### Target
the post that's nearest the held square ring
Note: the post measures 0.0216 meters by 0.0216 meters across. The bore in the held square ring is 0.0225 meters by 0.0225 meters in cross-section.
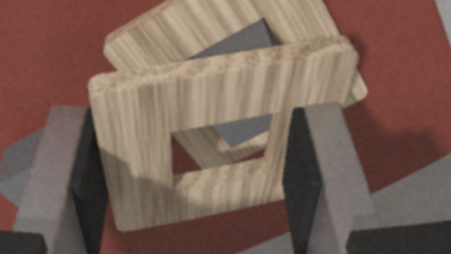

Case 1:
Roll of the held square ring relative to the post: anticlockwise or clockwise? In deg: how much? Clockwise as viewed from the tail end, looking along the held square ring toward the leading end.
30.4 degrees clockwise
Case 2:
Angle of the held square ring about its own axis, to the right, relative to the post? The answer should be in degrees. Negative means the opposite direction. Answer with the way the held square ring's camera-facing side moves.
30.4
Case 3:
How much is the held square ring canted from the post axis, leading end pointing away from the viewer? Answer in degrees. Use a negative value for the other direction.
-13.2
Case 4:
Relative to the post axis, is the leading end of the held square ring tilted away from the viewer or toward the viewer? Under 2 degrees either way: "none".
toward
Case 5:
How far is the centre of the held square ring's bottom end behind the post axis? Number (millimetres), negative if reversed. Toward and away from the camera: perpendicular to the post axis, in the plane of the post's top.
0.3
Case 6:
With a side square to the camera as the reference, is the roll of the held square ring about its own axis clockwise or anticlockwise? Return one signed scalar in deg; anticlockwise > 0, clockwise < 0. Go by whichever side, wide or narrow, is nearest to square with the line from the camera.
-14.0
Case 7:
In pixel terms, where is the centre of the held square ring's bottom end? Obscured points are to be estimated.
[219, 137]
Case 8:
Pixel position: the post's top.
[249, 99]
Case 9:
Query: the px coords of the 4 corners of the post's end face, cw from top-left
[184, 89], [270, 43], [311, 109], [231, 148]
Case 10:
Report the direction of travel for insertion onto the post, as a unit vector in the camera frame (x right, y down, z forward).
[-0.05, -0.51, 0.86]
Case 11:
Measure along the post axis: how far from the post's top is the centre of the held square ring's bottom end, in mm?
10.4 mm
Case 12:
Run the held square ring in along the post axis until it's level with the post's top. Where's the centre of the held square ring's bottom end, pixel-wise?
[215, 107]
